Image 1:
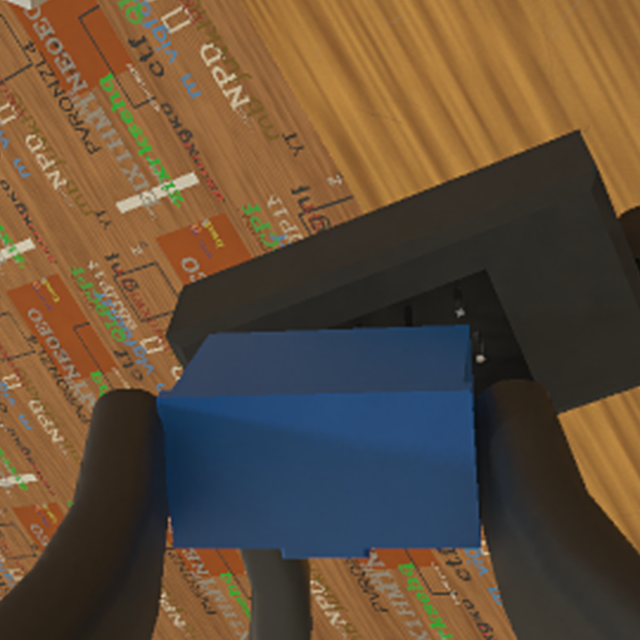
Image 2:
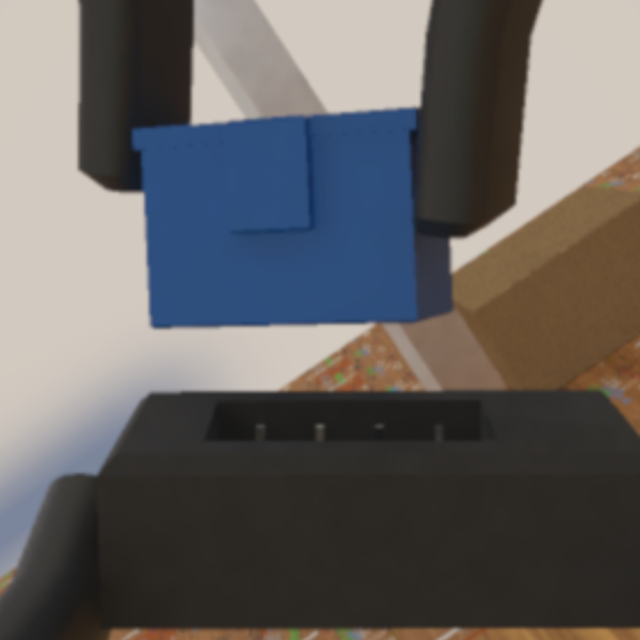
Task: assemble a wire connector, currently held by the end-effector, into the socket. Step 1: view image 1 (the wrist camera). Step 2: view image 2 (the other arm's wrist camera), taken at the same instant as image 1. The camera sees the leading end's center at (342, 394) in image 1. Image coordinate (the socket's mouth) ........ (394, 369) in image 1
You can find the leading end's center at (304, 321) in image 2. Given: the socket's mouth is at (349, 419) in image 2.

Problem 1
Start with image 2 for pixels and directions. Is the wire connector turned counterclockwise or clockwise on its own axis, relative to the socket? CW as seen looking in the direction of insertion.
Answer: clockwise

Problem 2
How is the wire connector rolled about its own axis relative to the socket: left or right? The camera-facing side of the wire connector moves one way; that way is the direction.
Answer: left

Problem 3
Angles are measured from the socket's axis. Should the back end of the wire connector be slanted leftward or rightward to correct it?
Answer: It should be slanted rightward.

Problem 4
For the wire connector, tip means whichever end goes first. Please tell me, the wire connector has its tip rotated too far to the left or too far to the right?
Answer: Too far to the right.

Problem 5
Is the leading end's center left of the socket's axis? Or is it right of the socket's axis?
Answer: left

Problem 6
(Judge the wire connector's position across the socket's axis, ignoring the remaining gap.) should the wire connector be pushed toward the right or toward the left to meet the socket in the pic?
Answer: toward the right

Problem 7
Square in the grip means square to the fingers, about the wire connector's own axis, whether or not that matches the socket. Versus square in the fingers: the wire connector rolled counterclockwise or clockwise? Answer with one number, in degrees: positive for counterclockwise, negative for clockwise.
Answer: 4

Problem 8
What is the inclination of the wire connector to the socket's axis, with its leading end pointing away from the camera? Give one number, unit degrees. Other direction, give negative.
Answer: -8

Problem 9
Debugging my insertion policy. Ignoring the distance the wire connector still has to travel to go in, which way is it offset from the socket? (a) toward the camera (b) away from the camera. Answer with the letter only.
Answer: b

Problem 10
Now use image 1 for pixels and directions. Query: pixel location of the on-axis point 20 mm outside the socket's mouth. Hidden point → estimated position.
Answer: (395, 462)

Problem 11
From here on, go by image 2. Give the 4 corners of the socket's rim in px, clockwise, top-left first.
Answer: (217, 400), (480, 399), (498, 440), (203, 441)

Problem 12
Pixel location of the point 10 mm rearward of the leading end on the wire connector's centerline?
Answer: (300, 220)

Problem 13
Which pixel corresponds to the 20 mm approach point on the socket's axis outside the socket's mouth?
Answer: (349, 216)

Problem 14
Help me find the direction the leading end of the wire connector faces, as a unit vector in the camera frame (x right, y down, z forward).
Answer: [0.04, 1.00, 0.02]

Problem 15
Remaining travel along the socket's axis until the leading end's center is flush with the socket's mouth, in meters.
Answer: 0.009 m

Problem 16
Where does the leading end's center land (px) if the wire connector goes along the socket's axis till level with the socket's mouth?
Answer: (305, 410)

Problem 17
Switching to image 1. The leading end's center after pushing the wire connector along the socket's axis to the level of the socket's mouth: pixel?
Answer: (345, 356)

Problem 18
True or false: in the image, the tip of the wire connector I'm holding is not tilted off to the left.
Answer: True

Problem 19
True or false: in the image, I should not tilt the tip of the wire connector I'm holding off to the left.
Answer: False
